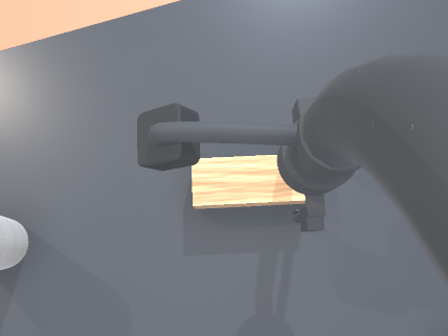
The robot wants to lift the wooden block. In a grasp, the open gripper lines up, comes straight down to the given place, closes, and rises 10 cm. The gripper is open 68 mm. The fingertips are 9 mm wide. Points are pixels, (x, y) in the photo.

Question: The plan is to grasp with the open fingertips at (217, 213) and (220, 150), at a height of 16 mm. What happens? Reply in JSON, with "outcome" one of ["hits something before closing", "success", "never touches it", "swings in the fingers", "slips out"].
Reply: {"outcome": "success"}
